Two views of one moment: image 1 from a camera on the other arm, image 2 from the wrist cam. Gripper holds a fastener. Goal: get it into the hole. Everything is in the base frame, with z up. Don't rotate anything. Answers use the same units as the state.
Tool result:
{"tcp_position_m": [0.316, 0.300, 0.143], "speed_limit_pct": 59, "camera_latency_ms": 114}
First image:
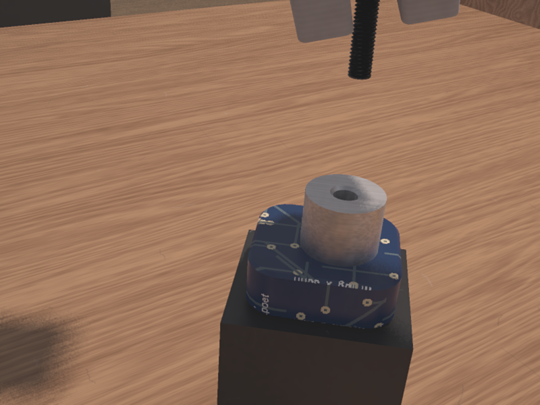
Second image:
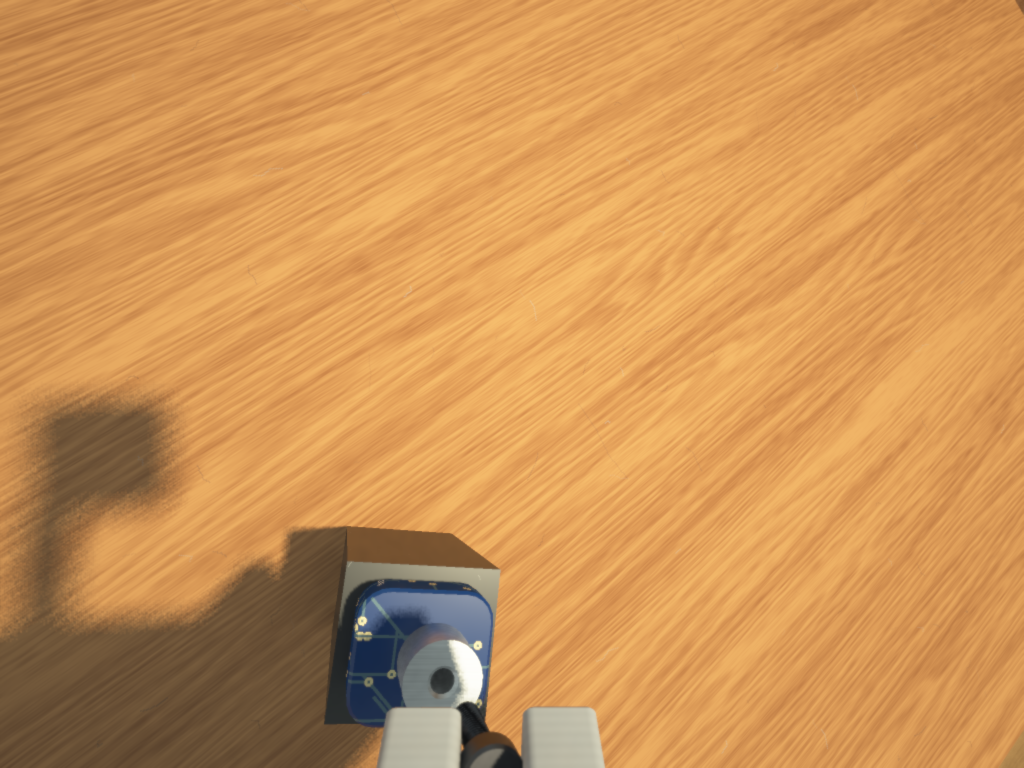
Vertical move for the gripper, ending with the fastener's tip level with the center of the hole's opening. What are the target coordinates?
[0.316, 0.300, 0.117]
